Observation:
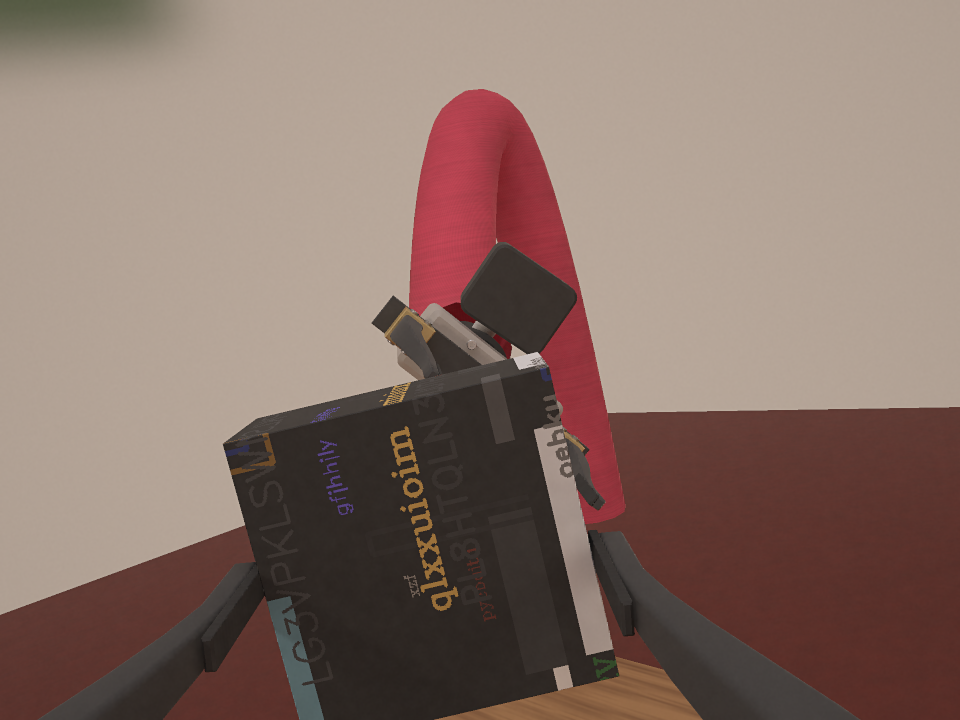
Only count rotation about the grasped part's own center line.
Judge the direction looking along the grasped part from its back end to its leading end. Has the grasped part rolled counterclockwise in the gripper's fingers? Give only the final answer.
Yes
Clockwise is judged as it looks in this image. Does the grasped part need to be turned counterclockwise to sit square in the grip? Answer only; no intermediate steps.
No
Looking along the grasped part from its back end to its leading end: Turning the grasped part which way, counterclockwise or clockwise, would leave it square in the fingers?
Clockwise
